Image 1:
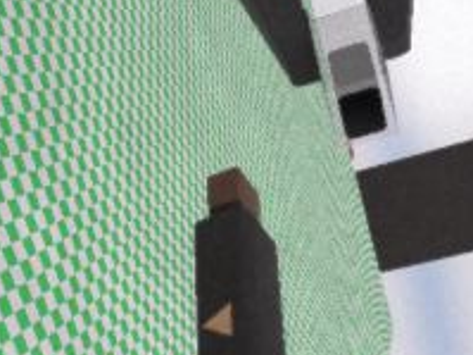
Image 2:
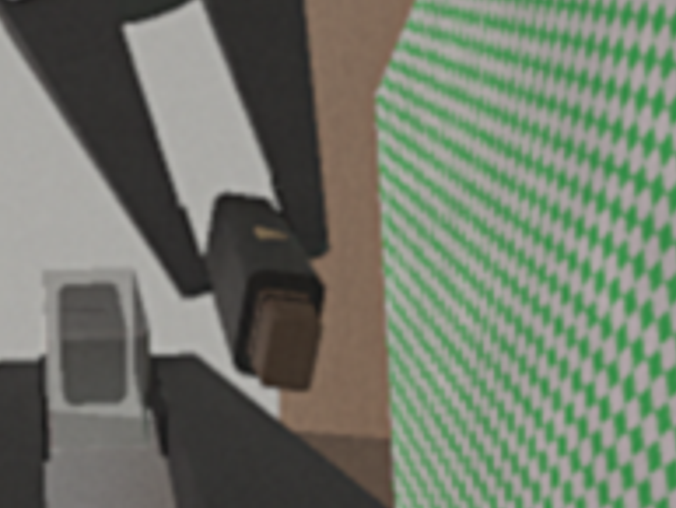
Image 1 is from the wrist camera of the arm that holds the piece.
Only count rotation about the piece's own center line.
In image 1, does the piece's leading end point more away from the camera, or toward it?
away
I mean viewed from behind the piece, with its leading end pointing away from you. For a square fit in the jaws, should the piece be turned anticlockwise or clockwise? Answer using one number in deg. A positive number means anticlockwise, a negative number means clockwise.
-27
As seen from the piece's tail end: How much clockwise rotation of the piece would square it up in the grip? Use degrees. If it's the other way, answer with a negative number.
27
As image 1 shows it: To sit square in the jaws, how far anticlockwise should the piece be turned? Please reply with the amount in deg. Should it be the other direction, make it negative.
-27
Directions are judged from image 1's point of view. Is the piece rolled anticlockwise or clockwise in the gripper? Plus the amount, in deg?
anticlockwise, 27°
